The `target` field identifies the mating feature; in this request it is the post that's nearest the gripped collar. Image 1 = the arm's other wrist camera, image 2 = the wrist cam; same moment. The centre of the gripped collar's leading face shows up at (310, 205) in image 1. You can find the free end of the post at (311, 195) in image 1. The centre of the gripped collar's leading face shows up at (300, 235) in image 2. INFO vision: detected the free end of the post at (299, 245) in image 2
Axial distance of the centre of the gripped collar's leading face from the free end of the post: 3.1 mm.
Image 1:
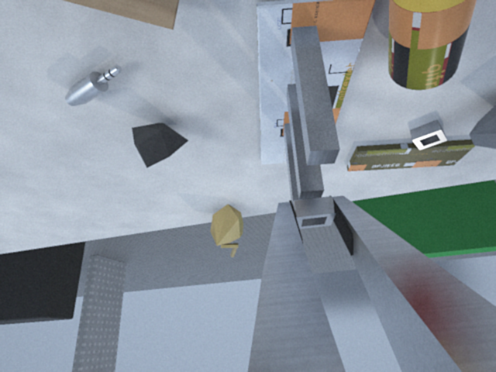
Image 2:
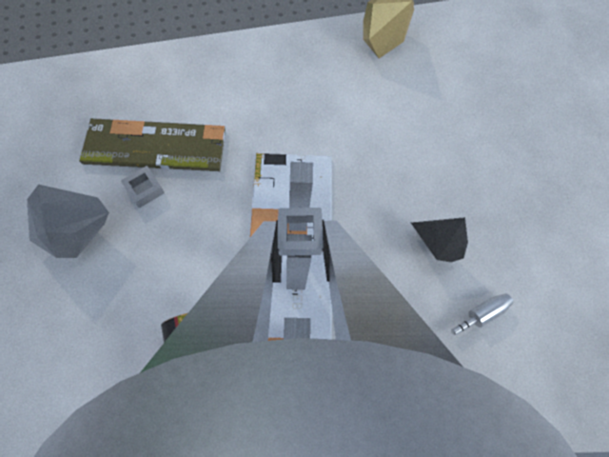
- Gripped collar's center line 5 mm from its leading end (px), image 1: (312, 216)
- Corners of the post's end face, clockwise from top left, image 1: (300, 191), (324, 190), (320, 198), (298, 200)
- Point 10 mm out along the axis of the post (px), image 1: (314, 217)
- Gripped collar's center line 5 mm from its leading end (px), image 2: (300, 230)
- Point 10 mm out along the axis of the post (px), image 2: (300, 237)
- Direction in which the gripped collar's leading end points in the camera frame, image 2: [0.00, 0.36, 0.93]
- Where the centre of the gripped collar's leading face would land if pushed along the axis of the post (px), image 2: (300, 238)
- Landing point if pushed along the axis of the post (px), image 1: (310, 198)
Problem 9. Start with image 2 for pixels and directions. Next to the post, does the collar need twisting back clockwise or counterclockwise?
clockwise
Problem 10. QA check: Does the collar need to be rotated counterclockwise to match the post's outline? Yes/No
No
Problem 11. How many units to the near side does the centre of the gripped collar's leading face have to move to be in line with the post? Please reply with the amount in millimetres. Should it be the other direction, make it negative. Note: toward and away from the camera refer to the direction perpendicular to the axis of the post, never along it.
+3.2
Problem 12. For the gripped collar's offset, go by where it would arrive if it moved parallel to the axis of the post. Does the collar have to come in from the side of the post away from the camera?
Yes
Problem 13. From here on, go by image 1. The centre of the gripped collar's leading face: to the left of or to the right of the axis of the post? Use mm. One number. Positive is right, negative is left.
-0.6
